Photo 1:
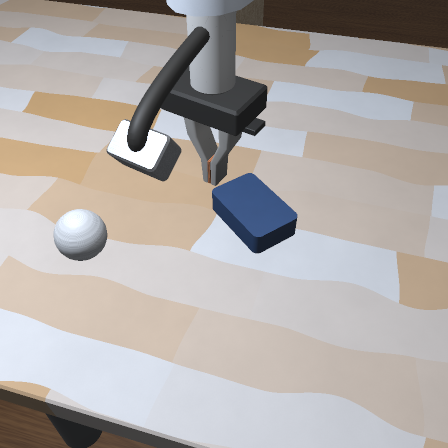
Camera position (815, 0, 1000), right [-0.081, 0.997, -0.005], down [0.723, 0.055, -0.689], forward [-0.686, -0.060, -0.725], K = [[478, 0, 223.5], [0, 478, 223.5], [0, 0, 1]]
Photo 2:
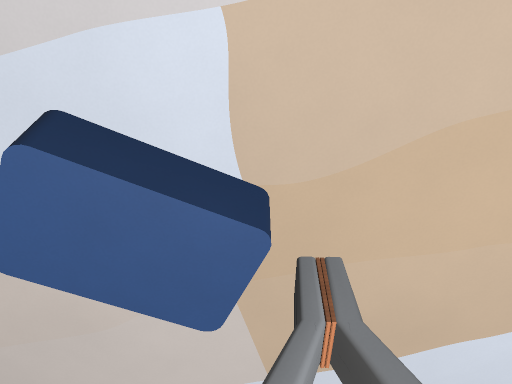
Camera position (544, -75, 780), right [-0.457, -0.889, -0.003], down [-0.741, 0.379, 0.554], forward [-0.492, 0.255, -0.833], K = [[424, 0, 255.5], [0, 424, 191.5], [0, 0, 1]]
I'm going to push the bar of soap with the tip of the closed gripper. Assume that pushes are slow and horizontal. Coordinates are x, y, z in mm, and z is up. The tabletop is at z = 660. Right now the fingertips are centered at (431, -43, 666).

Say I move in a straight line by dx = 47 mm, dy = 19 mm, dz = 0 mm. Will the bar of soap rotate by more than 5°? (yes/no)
yes

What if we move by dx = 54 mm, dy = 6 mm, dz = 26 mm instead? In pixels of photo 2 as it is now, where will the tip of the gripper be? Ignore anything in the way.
(229, 227)

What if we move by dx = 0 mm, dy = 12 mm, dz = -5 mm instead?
(288, 280)
